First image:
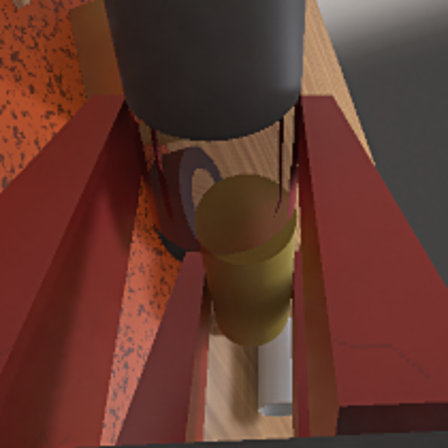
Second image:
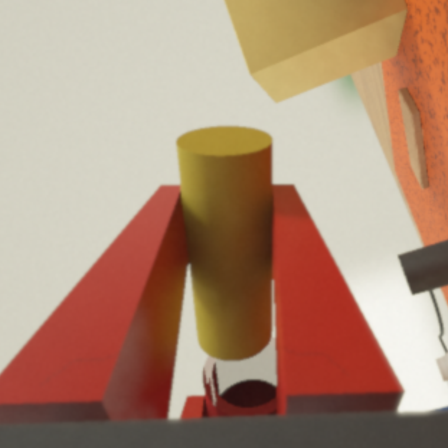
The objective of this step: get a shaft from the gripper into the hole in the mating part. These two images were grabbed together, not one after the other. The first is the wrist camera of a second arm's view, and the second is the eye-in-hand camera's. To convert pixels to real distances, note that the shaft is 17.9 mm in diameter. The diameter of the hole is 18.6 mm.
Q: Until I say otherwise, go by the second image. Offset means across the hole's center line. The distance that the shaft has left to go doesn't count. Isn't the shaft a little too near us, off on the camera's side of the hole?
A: No
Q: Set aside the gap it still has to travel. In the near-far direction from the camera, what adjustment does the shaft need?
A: Move it nearer the camera.
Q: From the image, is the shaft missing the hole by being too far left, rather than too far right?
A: Yes
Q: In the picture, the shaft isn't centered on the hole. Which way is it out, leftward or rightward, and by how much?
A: Leftward, 2.9 mm
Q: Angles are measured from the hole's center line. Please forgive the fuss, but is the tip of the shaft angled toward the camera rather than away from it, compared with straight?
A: Yes
